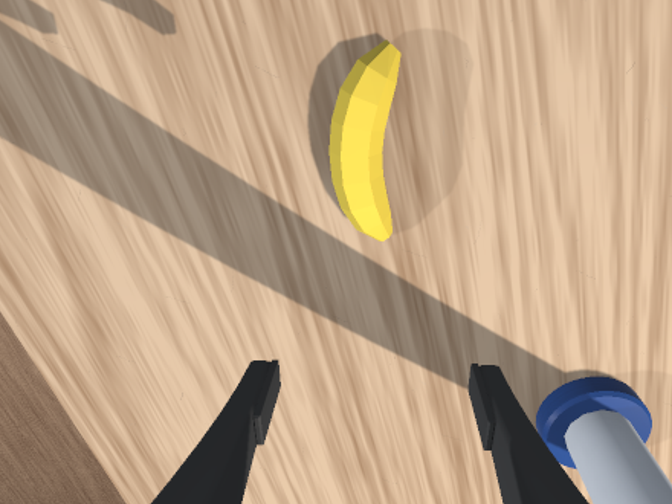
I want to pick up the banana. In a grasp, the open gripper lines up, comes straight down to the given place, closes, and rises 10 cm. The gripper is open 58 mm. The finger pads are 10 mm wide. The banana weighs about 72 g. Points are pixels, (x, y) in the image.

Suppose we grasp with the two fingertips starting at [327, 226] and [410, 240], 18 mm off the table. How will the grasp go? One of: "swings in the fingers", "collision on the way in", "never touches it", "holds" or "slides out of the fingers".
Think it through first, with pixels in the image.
Way in: clear.
The fingers overlap it by 6 mm from their tips.
They meet a corner or a slope.
That's too steep for friction to hold.
Answer: slides out of the fingers
